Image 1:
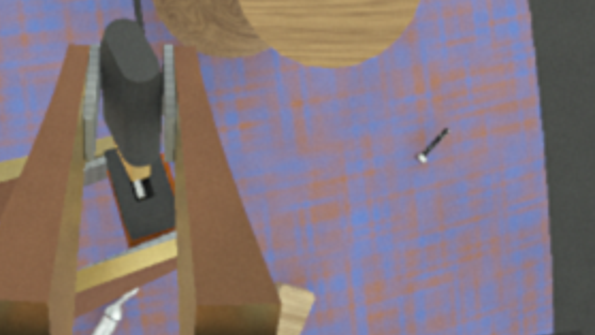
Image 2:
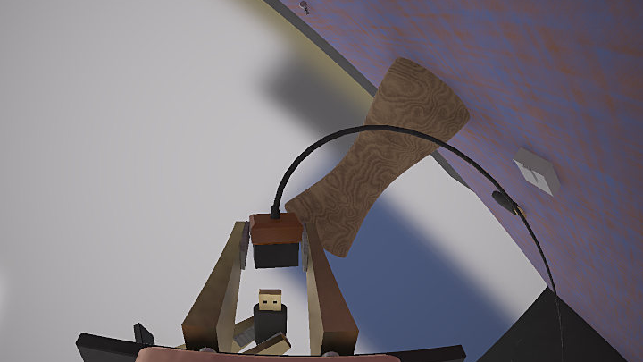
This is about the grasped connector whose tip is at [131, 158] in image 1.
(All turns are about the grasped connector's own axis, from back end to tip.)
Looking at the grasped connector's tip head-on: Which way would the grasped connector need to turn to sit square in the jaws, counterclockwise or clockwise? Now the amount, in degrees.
Counterclockwise, 24°

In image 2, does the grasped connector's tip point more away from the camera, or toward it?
Toward
